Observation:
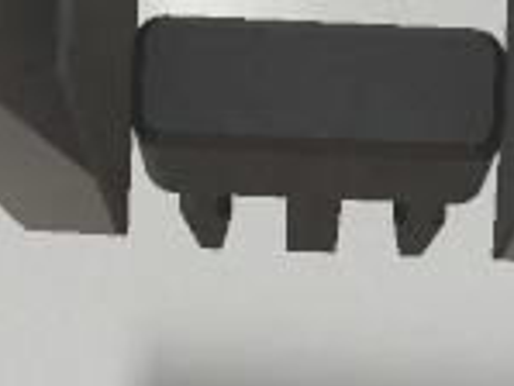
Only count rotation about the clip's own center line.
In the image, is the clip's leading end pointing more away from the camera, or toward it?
Away

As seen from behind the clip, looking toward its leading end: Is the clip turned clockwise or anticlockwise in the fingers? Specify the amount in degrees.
Anticlockwise, 1.3 deg
